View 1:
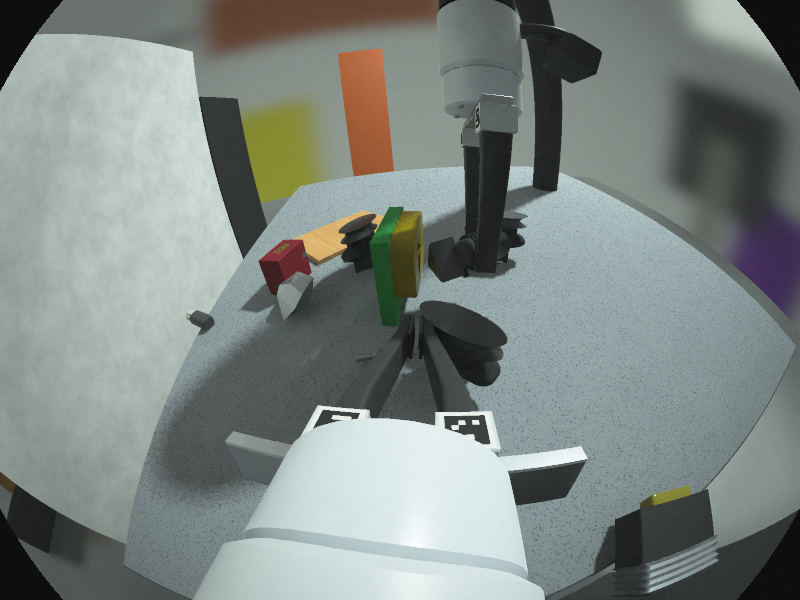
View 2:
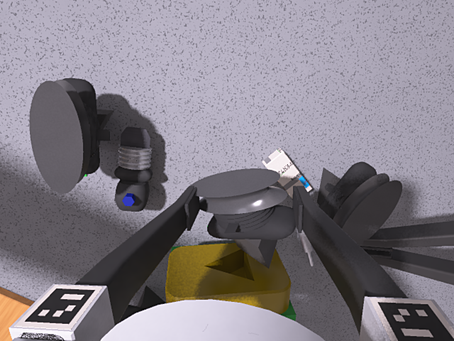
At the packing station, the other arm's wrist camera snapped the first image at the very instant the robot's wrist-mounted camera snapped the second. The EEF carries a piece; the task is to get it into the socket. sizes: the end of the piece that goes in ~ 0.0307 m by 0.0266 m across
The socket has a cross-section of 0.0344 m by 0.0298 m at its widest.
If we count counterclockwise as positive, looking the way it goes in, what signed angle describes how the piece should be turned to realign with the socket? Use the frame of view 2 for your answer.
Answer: 32°
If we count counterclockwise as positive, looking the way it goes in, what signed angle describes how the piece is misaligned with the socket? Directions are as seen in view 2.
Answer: -32°
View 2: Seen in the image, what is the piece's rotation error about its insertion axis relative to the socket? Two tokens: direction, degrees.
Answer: clockwise 32
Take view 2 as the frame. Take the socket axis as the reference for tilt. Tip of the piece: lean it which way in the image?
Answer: Left
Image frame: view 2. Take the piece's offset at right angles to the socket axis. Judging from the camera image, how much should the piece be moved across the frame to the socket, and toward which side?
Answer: 18.0 mm toward the left
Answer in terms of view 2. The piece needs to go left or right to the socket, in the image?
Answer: Left
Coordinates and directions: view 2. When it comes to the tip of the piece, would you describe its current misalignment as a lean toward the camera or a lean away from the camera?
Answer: Away
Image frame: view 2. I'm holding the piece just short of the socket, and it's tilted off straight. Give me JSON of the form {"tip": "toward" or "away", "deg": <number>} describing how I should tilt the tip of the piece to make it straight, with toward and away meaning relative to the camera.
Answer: {"tip": "toward", "deg": 13}
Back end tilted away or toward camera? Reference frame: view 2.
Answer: toward
